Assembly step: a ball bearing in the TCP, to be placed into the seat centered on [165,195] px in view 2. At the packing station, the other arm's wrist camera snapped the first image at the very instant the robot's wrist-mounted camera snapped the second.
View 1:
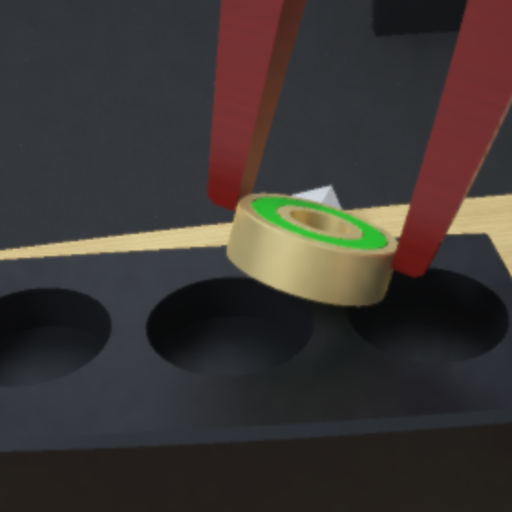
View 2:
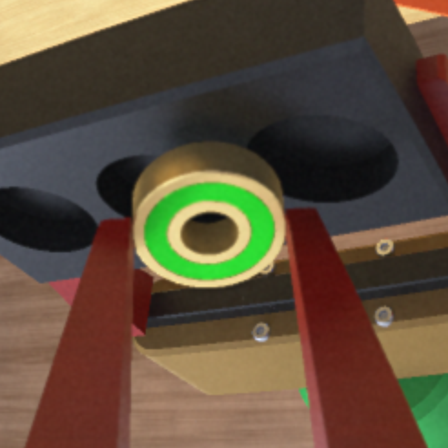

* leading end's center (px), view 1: [306, 269]
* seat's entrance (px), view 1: [229, 322]
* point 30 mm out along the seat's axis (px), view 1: [220, 145]
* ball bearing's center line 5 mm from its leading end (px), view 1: [314, 240]
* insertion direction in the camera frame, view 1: [0.07, 0.82, 0.57]
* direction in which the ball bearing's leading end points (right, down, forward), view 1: [-0.23, 0.90, 0.38]
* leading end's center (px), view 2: [207, 202]
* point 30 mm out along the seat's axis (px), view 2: [139, 345]
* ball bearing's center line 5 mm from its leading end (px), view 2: [208, 221]
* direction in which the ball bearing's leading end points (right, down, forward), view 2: [-0.02, -0.60, 0.80]
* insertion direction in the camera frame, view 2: [0.13, -0.82, 0.55]
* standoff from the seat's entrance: 0.64 cm
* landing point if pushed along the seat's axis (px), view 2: [212, 171]
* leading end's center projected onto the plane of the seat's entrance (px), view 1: [305, 303]
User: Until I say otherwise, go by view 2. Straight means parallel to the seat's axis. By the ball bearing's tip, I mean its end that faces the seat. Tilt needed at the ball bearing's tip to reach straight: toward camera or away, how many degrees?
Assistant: Toward, 20°
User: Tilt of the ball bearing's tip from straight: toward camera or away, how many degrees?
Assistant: Away, 20°
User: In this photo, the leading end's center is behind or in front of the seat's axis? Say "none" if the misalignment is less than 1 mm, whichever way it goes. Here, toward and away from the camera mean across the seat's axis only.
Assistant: in front
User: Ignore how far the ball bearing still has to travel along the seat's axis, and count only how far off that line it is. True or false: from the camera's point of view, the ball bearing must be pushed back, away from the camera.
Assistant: True
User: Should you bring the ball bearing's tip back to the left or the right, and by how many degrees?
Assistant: The right, 7°
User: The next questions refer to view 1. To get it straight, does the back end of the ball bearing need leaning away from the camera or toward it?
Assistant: Toward the camera
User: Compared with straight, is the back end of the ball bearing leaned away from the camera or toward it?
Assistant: Away from the camera
